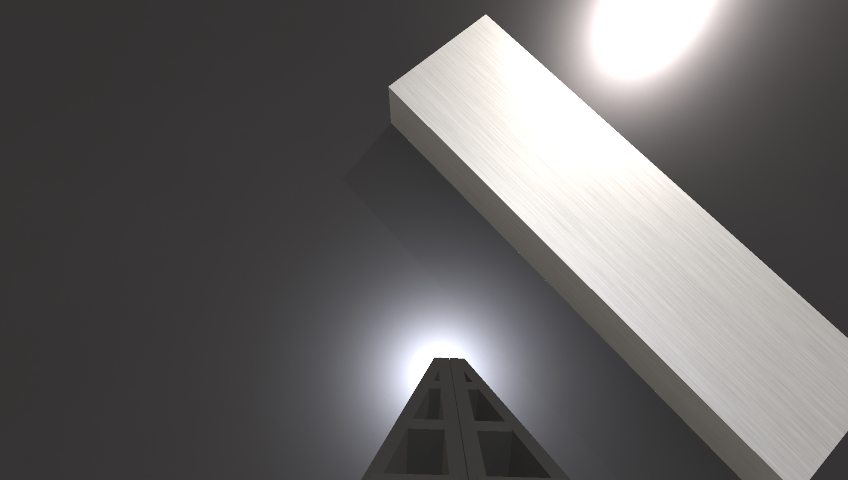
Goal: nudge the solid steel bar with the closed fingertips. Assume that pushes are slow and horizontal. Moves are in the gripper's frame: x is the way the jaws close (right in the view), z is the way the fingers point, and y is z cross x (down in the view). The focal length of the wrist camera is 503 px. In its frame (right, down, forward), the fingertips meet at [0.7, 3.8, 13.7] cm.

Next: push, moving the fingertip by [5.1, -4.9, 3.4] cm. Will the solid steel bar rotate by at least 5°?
Yes.

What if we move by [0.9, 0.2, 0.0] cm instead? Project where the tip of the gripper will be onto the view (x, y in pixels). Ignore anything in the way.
[480, 384]

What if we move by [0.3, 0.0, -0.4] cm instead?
[461, 387]

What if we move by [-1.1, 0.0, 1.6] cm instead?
[409, 346]
